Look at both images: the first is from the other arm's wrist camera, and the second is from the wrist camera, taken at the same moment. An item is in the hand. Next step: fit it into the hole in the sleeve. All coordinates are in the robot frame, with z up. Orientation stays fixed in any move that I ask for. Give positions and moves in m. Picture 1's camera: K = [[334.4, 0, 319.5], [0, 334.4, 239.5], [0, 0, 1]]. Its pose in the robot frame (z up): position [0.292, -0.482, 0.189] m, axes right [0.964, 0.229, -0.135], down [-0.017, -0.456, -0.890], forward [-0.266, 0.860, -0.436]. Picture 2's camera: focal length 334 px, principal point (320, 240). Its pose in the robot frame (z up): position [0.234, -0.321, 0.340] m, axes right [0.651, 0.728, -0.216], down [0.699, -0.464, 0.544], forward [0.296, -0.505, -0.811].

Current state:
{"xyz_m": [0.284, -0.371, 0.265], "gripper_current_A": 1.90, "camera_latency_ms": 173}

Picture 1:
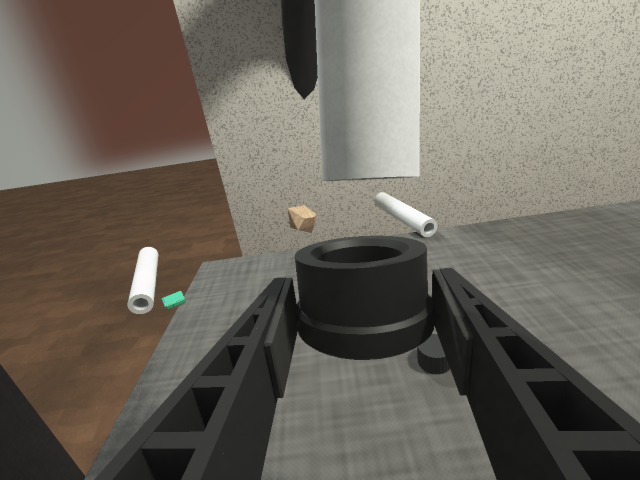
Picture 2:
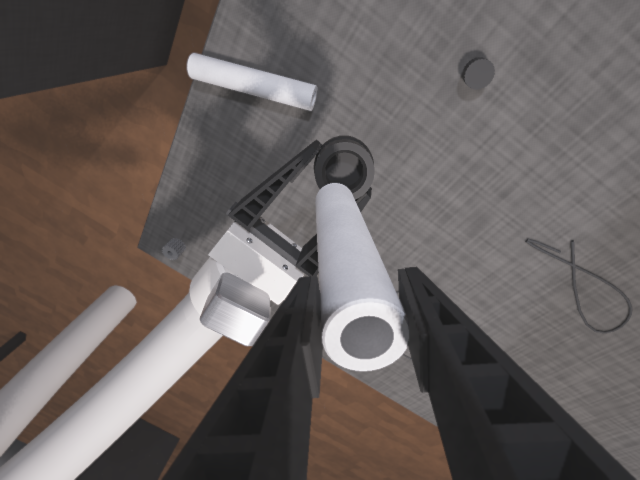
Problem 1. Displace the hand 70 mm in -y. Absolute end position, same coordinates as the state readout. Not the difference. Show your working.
Now at [0.284, -0.371, 0.265]
Move by [0.000, -0.070, 0.000]
x: 0.284 + 0.000 = 0.284
y: -0.371 - 0.070 = -0.441
z: 0.265 + 0.000 = 0.265
So: [0.284, -0.441, 0.265]
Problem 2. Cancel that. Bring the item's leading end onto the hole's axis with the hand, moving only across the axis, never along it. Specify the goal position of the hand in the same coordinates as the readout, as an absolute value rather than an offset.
[0.278, -0.358, 0.262]
